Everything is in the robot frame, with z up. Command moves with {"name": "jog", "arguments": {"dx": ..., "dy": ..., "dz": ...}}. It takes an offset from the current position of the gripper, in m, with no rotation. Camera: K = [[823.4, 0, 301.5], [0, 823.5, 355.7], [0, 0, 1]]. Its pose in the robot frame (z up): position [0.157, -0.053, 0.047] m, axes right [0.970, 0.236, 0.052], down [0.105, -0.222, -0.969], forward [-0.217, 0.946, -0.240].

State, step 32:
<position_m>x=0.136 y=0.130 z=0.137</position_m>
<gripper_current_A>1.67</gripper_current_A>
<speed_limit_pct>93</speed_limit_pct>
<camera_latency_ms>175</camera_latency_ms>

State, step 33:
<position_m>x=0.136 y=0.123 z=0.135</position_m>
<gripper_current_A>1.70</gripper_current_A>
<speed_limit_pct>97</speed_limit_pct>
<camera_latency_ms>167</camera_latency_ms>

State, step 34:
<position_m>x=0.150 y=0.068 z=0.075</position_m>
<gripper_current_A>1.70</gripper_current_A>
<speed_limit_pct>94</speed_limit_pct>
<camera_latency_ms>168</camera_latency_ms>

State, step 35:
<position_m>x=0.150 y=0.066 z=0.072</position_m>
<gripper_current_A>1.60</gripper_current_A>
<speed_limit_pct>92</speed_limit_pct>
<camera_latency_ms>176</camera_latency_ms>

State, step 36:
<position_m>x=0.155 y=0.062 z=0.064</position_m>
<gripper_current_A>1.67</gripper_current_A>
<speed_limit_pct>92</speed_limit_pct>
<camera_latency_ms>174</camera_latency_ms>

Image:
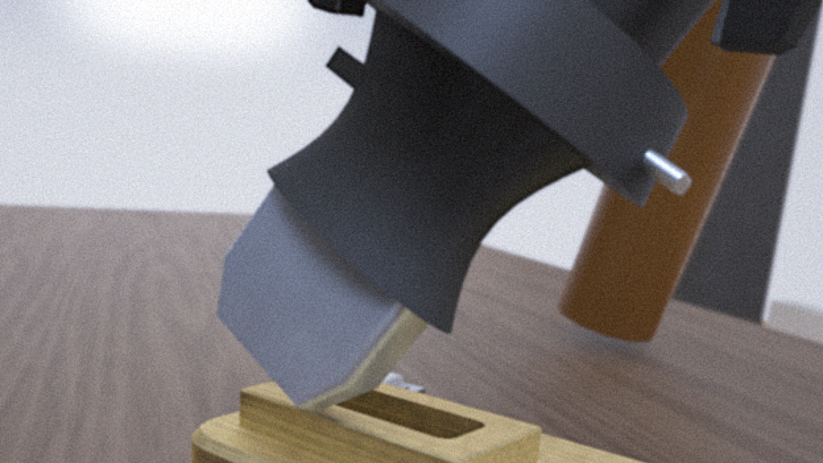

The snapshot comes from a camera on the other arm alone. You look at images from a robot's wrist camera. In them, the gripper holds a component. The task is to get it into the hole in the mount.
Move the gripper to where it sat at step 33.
{"name": "jog", "arguments": {"dx": -0.019, "dy": 0.061, "dz": 0.071}}
